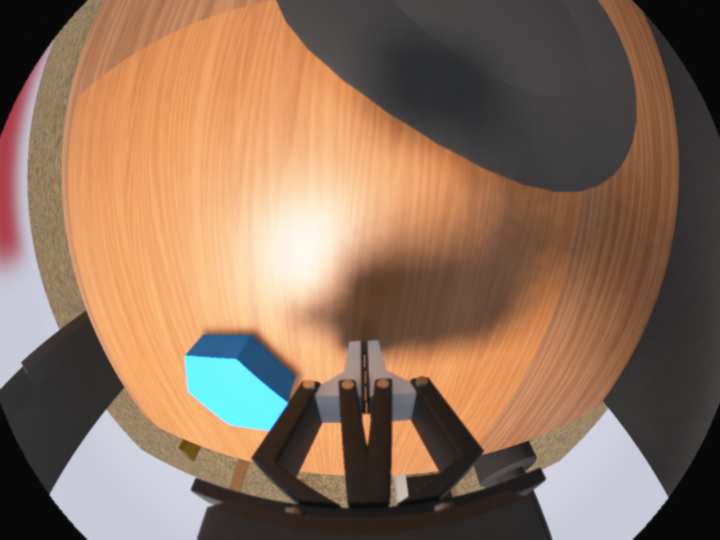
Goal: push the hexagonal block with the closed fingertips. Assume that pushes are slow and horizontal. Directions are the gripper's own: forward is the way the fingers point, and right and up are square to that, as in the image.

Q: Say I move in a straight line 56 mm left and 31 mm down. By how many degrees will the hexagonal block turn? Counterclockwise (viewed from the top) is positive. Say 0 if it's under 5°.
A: -20

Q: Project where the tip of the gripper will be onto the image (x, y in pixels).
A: (274, 391)

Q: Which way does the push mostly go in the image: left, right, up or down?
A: left

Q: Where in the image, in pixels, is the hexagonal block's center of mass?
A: (237, 386)

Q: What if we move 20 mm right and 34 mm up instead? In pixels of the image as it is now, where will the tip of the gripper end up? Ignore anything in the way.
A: (407, 296)

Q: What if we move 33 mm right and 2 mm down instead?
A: (426, 354)

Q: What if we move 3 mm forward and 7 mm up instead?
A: (364, 342)
